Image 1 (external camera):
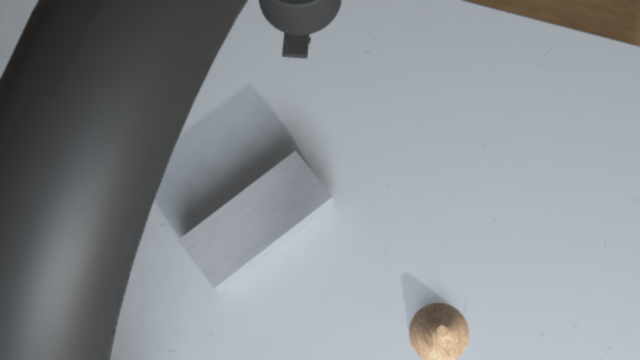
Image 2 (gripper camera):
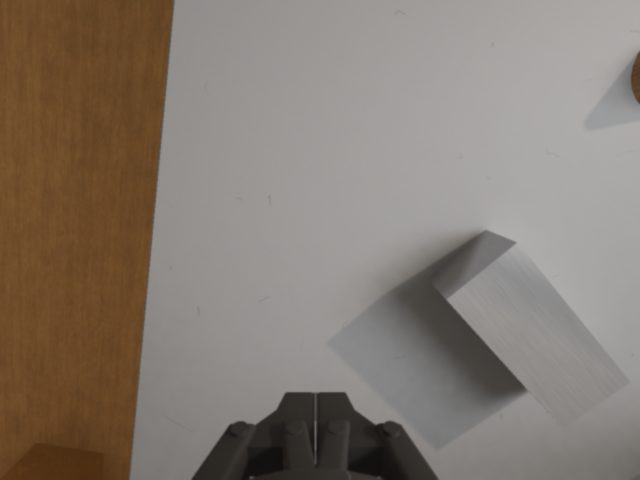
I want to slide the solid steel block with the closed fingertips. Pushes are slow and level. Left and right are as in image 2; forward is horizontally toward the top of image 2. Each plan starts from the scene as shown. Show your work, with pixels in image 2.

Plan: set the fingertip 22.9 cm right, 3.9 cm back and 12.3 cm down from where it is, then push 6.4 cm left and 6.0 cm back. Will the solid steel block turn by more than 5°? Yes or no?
Center of mass: (523, 327)
Path: (633, 328) to (532, 400)
Looking along the push, its line passes 6.4 cm left of the center of mass.
Pushing on the left turns it clockwise.
Answer: Yes

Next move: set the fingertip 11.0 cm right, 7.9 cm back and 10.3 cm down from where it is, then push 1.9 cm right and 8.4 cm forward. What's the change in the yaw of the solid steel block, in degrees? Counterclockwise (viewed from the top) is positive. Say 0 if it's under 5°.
Center of mass: (523, 327)
Path: (476, 395) to (520, 280)
Looking along the push, its line passes 2.1 cm left of the center of mass.
Pushing on the left turns it clockwise.
Answer: -23
